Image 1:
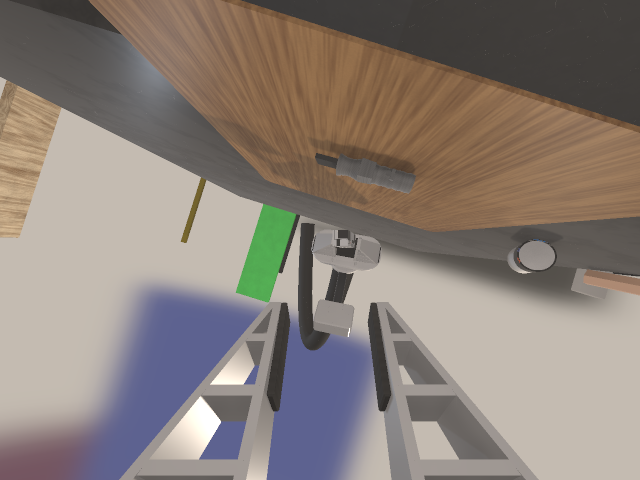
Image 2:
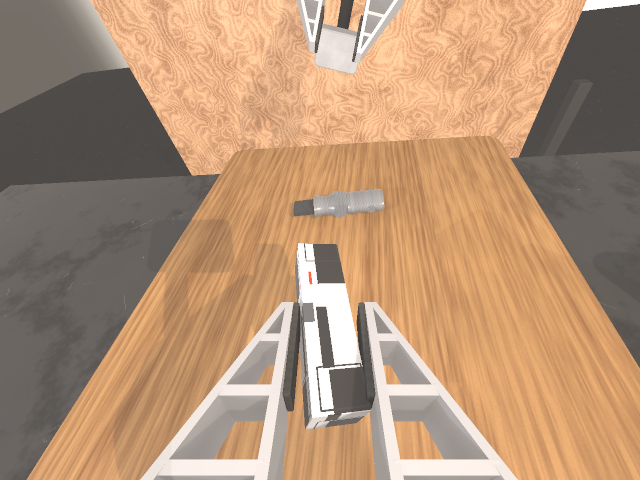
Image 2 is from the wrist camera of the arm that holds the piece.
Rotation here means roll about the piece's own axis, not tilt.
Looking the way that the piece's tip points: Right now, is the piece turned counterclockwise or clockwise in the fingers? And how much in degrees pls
Clockwise, 10 deg
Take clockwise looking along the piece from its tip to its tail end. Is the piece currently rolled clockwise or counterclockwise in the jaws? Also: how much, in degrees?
Counterclockwise, 10 deg
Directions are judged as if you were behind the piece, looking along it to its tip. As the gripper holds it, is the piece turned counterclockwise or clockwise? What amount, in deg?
Clockwise, 10 deg
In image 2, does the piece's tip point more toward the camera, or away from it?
Away
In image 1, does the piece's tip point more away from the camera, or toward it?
Toward
